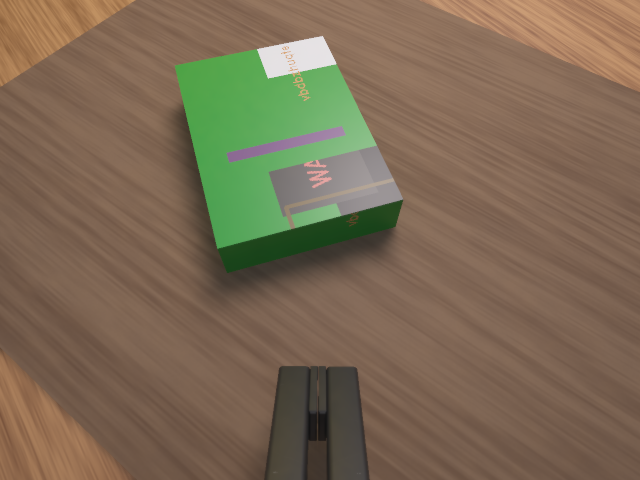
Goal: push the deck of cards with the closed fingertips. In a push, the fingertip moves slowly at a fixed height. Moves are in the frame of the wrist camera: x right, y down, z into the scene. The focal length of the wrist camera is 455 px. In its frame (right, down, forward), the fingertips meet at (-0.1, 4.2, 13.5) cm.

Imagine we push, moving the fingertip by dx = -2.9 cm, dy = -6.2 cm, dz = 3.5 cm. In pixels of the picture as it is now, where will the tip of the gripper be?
(242, 184)

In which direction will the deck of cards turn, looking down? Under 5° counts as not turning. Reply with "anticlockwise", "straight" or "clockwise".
clockwise

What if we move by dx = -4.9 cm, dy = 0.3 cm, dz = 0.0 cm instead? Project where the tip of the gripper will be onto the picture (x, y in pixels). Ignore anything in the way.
(152, 388)
